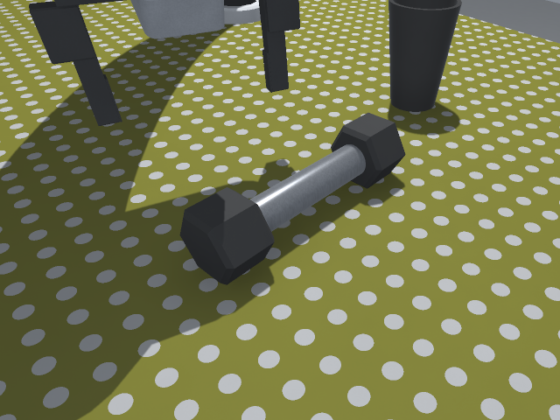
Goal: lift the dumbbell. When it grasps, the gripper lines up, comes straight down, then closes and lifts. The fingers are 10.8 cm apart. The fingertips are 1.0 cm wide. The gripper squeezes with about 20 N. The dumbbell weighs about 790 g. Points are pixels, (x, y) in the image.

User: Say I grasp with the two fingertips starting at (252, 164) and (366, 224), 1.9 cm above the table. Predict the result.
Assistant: It's held firmly, and lifts cleanly.
